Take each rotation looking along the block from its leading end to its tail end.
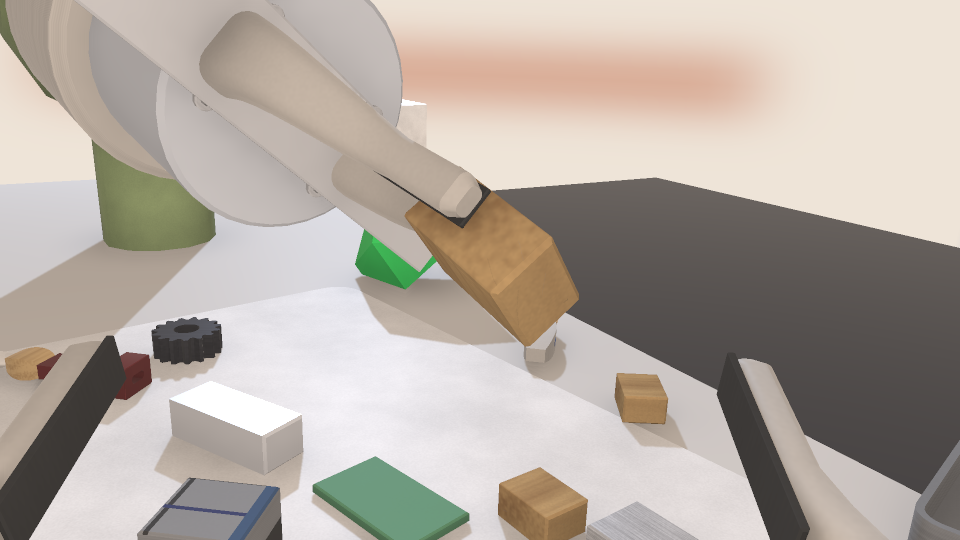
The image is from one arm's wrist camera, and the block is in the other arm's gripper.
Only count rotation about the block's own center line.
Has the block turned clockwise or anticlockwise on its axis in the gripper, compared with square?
Clockwise
